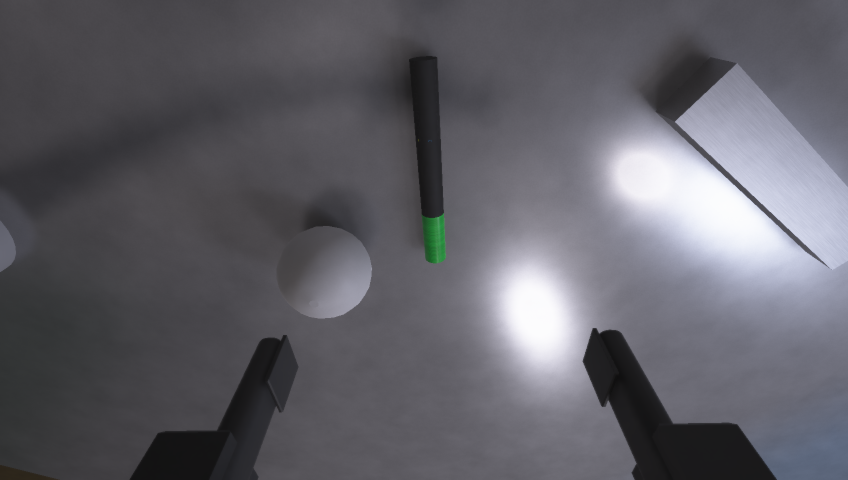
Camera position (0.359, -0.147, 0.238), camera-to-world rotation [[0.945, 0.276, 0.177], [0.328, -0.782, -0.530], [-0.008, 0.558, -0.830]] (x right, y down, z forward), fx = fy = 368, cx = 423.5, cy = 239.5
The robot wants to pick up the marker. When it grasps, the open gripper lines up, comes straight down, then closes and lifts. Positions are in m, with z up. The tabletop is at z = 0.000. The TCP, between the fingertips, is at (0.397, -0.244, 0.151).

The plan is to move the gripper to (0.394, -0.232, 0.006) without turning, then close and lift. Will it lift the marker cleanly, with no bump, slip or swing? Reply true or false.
true

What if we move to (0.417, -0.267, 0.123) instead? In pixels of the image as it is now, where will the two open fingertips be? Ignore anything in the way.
(347, 342) and (574, 337)

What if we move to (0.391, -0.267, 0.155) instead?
(266, 391) and (542, 386)
